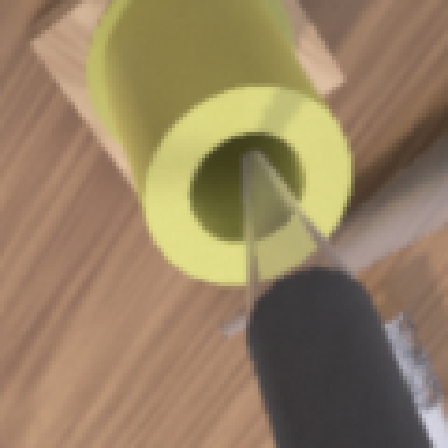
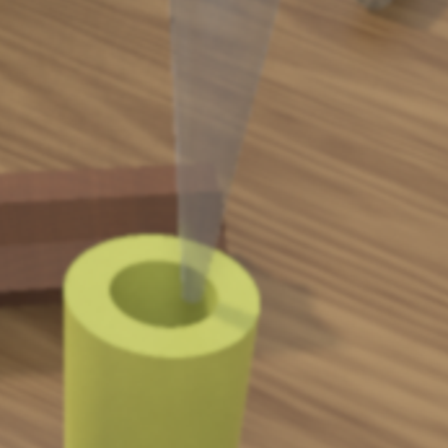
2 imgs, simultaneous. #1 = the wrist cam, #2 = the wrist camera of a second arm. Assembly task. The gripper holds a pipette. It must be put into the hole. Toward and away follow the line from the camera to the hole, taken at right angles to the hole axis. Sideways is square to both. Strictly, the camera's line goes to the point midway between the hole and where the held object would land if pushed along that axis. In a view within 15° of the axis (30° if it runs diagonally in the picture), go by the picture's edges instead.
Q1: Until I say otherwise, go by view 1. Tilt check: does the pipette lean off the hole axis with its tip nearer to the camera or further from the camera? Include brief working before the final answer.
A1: Tip at (252, 160)
50 mm back along its center line: (323, 365)
If it were straight, that would be at (352, 367)
The difference has a component of 14.3 px nearer to the camera
At about 9.14 px/mm, that's 14.3 / 9.14 = 1.6 mm
Its tail end leans asin(1.6 / 50) = 2° that way, so its tip points further from the camera
Final answer: further

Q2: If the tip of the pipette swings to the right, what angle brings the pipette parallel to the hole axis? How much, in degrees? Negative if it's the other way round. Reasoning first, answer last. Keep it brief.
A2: Tip at (252, 160)
50 mm back along its center line: (323, 365)
If it were straight, that would be at (352, 367)
The difference has a component of 25.1 px to the left
At about 11.25 px/mm, that's 25.1 / 11.25 = 2.2 mm
Its tail end leans asin(2.2 / 50) = 3° that way, so its tip points to the right
Final answer: -3

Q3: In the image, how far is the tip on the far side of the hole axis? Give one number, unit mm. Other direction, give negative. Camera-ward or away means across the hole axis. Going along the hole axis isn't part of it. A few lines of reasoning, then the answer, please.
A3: View 1: tip at (252, 160), hole at (247, 188)
View 2: tip at (192, 296), hole at (164, 293)
Let g be the gap along the axis, d the offset away from view 1's camera, and s the offset to the right in view 1
s ≈ 1.9 mm
In view 1 it looks -2.6 mm out along the axis: 0.43 g + 0.9 d - 0.01 s = -2.6
In view 2 it looks -0.1 mm out along the axis: 0.78 g - 0.28 d - 0.56 s = -0.1
Solving: g = 0.2 mm, d = -3.0 mm
Final answer: -3.0

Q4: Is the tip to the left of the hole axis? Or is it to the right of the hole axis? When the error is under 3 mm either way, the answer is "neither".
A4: neither
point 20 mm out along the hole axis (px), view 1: (281, 262)
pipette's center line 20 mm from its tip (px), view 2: (207, 156)
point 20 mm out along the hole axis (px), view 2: (174, 156)
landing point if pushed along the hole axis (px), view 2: (191, 298)
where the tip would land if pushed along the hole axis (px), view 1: (252, 159)
